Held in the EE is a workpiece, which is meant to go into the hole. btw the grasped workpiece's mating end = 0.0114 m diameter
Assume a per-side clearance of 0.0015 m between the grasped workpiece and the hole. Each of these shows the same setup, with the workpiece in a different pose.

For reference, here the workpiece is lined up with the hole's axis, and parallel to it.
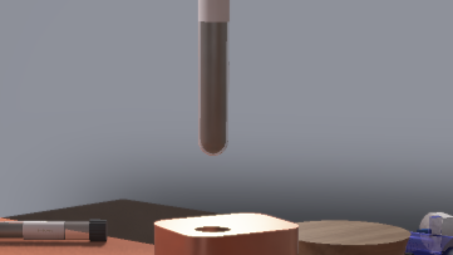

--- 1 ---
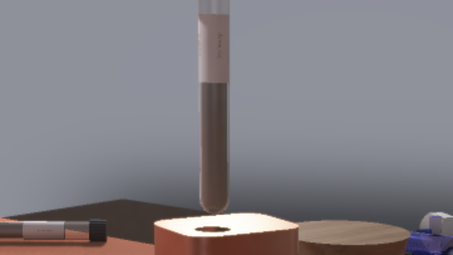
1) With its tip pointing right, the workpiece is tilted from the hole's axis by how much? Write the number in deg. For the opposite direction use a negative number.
1

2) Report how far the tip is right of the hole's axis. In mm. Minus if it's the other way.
0.8
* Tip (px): [214, 213]
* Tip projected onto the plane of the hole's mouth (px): [214, 230]

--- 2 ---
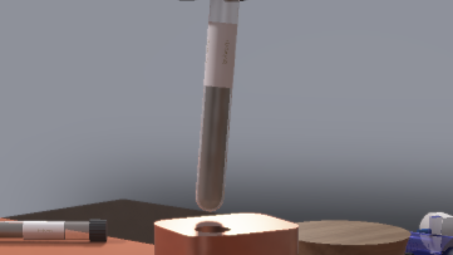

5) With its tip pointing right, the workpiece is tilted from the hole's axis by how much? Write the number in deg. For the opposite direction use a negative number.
-4

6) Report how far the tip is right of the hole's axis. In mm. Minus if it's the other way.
-1.6
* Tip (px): [208, 211]
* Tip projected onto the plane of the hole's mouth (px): [208, 218]

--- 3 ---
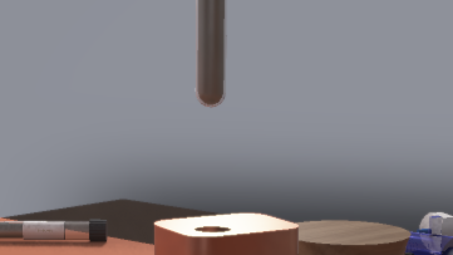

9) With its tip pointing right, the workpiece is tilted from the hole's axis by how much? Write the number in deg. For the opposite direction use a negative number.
0

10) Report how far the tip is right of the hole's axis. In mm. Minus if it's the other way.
-1.1
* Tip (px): [210, 106]
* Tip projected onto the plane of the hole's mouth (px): [209, 229]

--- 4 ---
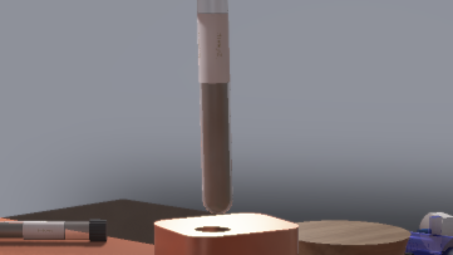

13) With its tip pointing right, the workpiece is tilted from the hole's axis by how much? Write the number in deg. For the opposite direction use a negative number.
2

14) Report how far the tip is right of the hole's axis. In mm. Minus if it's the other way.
2.0
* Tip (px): [218, 213]
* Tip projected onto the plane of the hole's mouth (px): [217, 231]

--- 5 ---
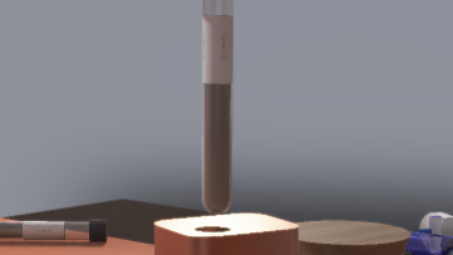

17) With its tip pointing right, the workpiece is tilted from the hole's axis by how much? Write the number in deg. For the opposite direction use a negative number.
0

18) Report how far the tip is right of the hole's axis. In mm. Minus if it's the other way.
1.6
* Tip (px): [216, 213]
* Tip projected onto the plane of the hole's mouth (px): [216, 229]

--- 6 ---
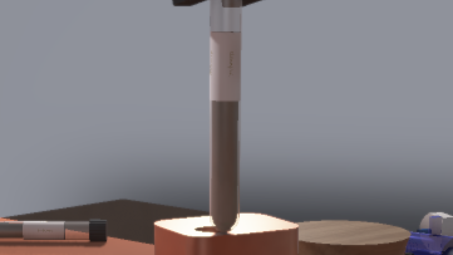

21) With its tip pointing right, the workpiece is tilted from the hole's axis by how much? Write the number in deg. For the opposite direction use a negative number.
0

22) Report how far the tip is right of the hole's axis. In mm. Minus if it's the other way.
4.4
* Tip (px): [224, 232]
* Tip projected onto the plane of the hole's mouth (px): [224, 232]

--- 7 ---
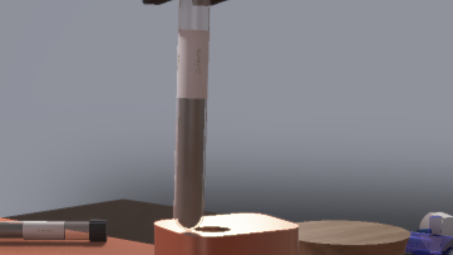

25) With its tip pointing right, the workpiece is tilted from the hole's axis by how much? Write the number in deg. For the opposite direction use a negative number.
-1

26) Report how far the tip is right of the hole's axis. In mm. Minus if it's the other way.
-9.3
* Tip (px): [188, 230]
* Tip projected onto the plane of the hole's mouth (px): [188, 231]
